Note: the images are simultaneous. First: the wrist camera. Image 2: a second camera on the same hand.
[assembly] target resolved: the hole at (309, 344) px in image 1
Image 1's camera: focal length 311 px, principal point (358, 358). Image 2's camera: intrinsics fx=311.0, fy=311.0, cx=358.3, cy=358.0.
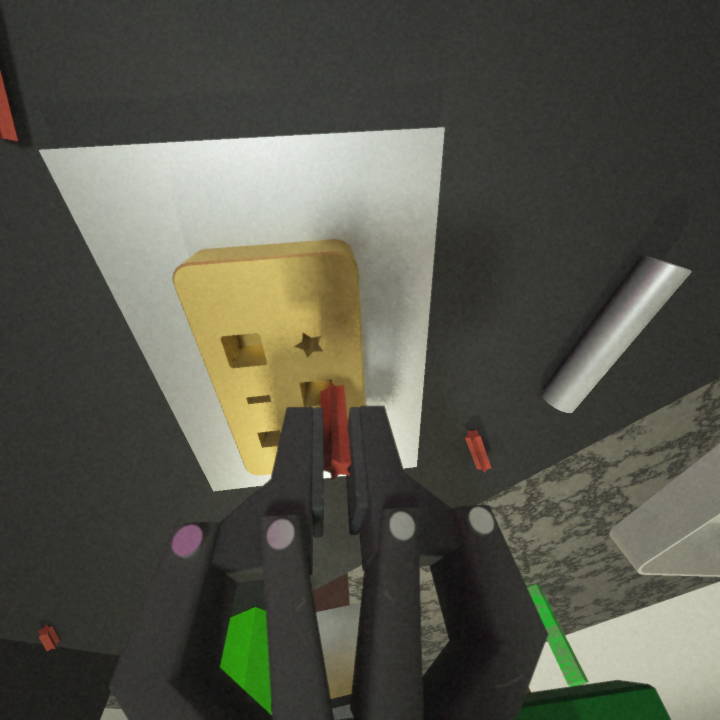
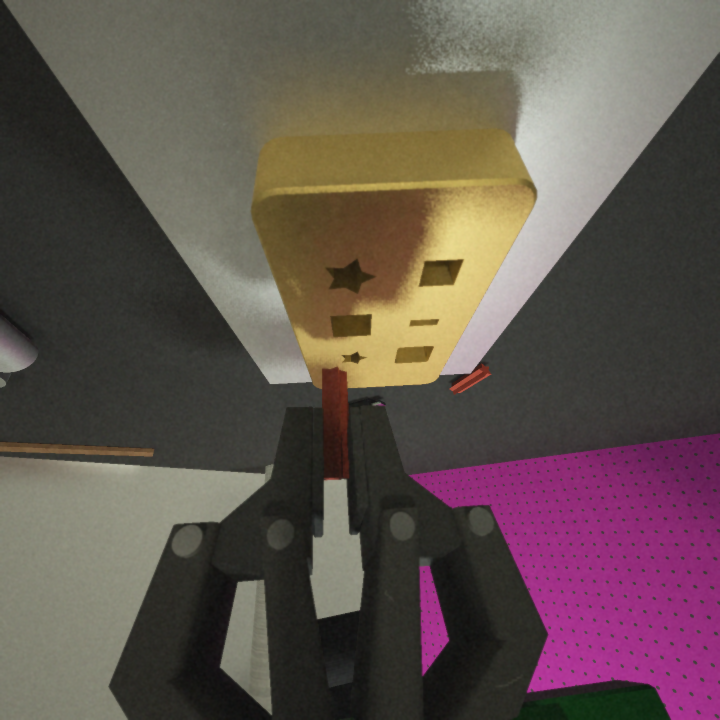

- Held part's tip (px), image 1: (333, 391)
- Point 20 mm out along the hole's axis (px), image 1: (307, 383)
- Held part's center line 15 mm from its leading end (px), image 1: (335, 425)
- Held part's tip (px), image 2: (333, 371)
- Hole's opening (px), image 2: (353, 358)
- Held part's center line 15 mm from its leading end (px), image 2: (334, 422)
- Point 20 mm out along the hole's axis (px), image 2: (356, 415)
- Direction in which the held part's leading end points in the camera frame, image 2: [-0.06, -0.89, 0.45]
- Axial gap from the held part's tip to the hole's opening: 9.9 mm
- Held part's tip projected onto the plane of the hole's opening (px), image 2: (332, 342)
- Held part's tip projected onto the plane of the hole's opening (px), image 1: (332, 372)
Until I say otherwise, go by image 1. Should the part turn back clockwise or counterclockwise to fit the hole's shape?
counterclockwise
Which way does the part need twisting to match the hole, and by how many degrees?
Counterclockwise, 6.7°
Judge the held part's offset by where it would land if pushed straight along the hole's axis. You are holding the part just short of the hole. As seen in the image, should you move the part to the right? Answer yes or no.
No
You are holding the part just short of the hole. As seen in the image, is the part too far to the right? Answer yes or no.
Yes
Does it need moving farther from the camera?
No.
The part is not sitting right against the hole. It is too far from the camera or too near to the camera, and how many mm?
Too far from the camera, by 11.0 mm.
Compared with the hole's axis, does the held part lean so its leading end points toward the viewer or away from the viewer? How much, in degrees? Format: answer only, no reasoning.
0.0°
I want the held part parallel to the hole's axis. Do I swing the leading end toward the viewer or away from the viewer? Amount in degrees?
0.0°
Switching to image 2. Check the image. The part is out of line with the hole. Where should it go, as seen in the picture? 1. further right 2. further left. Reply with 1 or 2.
1
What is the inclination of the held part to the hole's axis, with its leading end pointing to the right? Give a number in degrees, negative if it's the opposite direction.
-0.3
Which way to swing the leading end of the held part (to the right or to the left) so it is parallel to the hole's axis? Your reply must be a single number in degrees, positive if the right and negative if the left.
0.3
